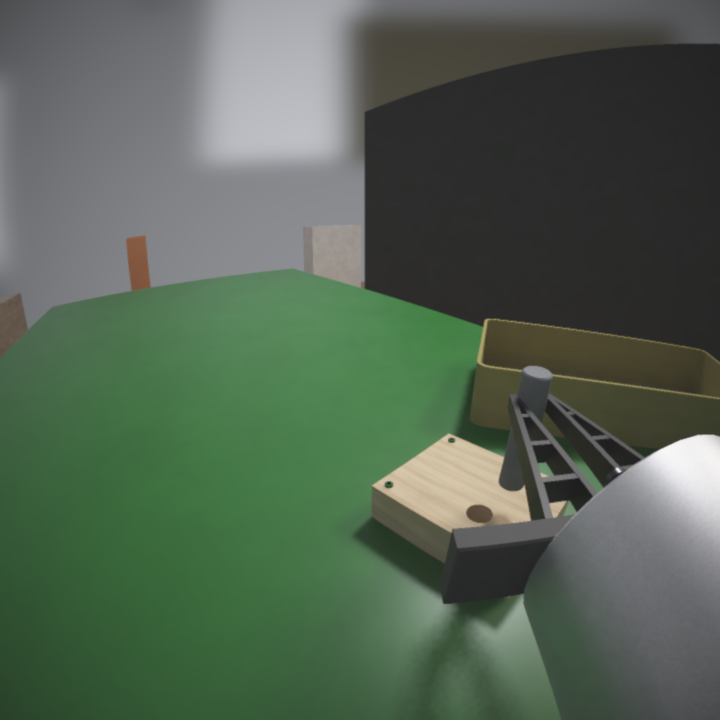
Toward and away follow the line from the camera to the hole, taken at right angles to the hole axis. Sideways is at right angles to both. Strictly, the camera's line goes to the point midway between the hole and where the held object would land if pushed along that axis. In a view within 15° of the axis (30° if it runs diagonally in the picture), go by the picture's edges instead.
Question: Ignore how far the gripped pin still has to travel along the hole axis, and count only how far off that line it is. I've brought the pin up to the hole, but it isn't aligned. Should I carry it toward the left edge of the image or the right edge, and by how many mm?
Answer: The left edge, 9.9 mm
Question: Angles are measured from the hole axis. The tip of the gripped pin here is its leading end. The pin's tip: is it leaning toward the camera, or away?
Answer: away
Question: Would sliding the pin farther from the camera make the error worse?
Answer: Yes
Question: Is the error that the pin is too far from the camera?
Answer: Yes
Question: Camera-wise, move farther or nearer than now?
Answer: Nearer
